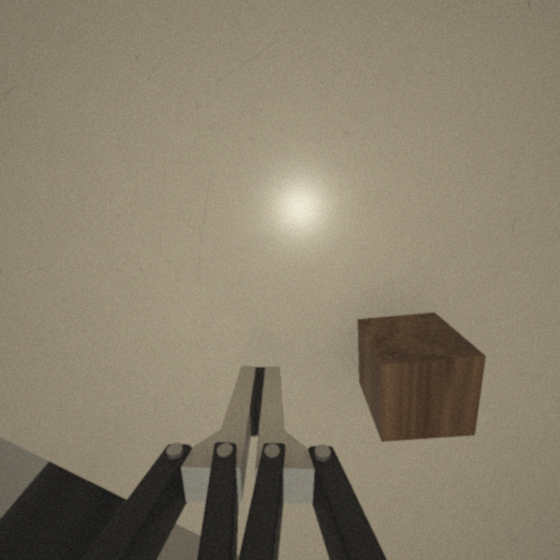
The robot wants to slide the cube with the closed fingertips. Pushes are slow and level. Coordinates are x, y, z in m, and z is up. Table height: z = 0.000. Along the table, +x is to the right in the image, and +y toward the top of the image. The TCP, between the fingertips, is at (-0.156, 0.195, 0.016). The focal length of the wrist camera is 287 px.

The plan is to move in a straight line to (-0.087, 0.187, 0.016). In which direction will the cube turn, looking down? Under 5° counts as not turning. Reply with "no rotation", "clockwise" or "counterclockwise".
counterclockwise

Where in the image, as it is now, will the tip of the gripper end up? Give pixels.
(409, 393)

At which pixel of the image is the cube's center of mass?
(410, 371)
